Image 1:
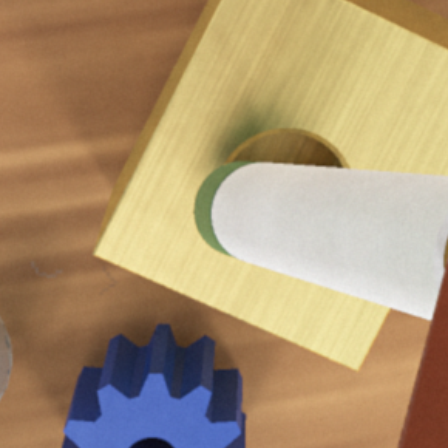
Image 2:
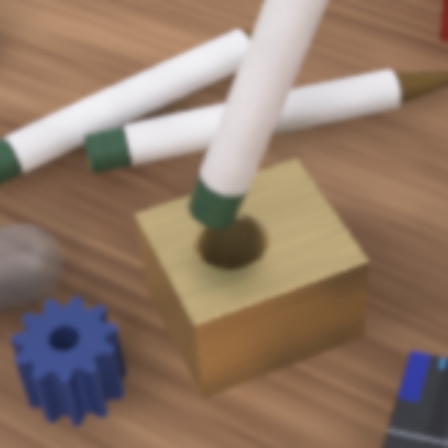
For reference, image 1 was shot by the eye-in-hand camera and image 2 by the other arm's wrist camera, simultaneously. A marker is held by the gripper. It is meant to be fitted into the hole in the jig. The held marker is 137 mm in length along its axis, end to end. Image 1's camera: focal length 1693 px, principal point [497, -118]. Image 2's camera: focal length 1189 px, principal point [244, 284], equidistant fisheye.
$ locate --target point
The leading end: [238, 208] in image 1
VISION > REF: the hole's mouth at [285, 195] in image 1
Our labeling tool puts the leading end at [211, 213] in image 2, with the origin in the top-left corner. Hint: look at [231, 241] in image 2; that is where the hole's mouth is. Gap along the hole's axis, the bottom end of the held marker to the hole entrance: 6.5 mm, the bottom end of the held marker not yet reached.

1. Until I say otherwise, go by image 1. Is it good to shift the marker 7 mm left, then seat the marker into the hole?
Not yet. That move goes the wrong way. Tilt the marker's tail end 13.3° left and 14.4° away from the camera, pivoting on its leading end. Move the marker 7 mm right. Then guide it straight in.
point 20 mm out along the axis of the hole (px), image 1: [287, 238]
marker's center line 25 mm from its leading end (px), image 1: [280, 216]
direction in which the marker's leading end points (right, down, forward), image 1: [-0.36, 0.14, 0.92]
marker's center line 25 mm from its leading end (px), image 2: [237, 146]
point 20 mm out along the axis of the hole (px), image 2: [227, 189]
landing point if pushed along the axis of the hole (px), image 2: [212, 229]
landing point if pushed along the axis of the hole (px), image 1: [239, 195]
